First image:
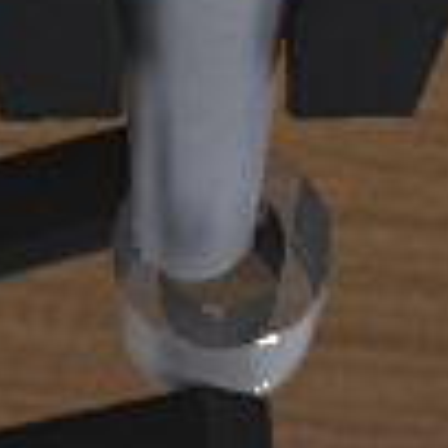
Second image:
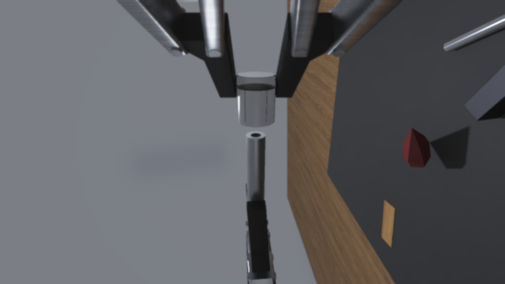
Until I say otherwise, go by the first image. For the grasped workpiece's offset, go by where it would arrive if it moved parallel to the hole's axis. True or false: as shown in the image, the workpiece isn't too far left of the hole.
False

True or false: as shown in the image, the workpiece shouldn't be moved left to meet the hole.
True
